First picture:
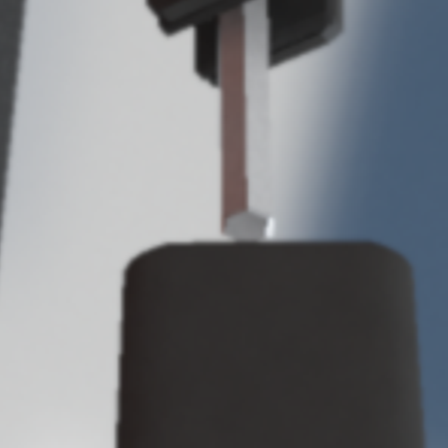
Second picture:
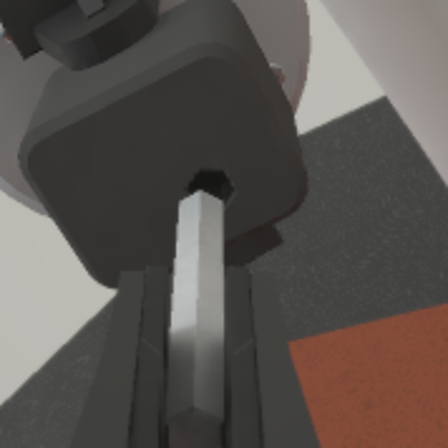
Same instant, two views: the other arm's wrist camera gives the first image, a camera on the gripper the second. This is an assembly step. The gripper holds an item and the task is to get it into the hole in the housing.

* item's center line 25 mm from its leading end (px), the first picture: [243, 39]
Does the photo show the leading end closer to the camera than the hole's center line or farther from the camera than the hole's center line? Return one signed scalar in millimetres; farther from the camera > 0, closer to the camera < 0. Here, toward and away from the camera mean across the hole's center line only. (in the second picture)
-2
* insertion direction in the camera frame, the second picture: [0.00, -0.42, 0.91]
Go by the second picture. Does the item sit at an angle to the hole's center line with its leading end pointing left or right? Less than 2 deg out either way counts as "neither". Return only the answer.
neither
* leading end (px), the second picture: [201, 210]
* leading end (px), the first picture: [246, 227]
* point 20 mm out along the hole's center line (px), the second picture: [211, 270]
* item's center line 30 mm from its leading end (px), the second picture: [196, 366]
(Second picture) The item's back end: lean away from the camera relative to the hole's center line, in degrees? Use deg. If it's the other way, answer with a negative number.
1
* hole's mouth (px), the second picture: [211, 190]
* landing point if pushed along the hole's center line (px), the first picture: [247, 310]
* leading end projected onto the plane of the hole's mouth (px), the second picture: [201, 176]
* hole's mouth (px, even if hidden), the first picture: [222, 310]
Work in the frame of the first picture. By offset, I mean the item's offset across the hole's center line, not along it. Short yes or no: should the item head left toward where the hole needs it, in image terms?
Yes
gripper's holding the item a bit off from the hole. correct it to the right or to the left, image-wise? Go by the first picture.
to the left
